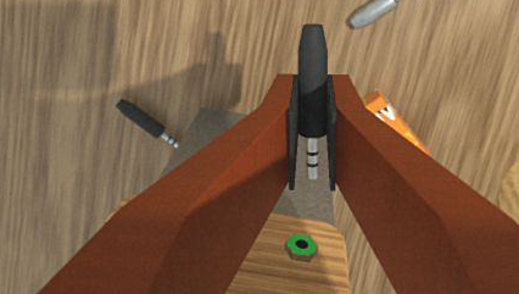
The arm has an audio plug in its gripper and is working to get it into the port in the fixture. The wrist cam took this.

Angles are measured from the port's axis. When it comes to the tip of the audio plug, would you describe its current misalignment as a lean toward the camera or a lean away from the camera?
Toward
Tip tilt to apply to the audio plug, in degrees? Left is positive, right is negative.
+8.7°
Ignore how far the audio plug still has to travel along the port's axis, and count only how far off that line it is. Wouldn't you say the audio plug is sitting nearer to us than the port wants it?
No
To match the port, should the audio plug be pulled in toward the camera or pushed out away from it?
Pulled in
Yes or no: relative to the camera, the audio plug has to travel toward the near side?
Yes
